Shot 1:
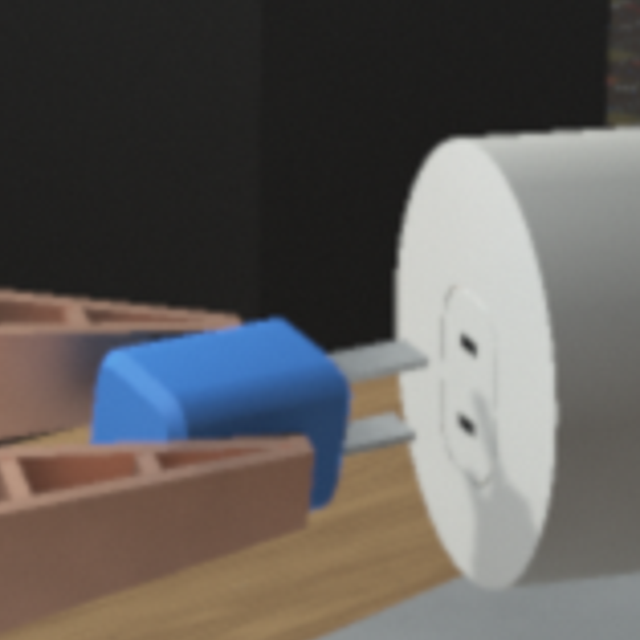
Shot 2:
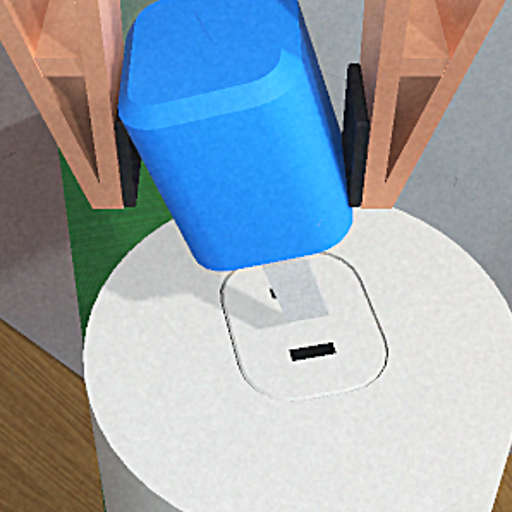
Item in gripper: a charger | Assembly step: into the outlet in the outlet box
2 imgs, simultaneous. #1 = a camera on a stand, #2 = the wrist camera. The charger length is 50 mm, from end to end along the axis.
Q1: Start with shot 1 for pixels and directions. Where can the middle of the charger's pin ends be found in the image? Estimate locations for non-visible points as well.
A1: (411, 389)
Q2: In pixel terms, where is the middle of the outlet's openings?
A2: (468, 385)
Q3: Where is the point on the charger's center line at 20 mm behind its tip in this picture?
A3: (302, 413)
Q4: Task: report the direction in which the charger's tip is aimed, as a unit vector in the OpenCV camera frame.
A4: [0.79, -0.18, 0.59]
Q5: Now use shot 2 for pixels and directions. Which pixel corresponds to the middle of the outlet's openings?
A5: (301, 320)
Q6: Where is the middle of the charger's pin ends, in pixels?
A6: (306, 282)
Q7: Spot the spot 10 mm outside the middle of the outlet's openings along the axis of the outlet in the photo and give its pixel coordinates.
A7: (304, 277)
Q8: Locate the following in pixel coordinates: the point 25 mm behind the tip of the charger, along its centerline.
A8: (261, 174)
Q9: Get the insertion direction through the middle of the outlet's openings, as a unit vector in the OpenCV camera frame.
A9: [0.00, 0.77, 0.64]
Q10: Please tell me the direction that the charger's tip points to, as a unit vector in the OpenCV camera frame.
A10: [0.29, 0.69, 0.66]
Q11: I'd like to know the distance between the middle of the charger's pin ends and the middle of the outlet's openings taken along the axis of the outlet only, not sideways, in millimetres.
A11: 8.9
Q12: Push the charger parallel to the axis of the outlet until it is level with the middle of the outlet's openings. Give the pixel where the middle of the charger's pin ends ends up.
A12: (304, 320)
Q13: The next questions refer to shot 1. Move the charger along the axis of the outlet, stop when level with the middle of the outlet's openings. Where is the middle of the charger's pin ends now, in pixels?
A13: (467, 384)
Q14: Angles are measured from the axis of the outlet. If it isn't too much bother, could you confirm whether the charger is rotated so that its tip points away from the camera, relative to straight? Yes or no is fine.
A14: Yes
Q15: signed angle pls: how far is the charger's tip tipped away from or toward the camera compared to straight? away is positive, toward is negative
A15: +16°
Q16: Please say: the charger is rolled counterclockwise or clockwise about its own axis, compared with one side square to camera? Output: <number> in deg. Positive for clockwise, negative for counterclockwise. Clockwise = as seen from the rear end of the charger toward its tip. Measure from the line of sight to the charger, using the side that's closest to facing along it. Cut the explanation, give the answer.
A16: 35
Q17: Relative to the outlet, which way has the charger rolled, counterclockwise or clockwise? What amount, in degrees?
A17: 13 degrees clockwise
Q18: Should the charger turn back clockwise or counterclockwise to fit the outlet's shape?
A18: counterclockwise
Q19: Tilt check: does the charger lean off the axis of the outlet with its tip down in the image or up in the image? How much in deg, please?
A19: 6 degrees up
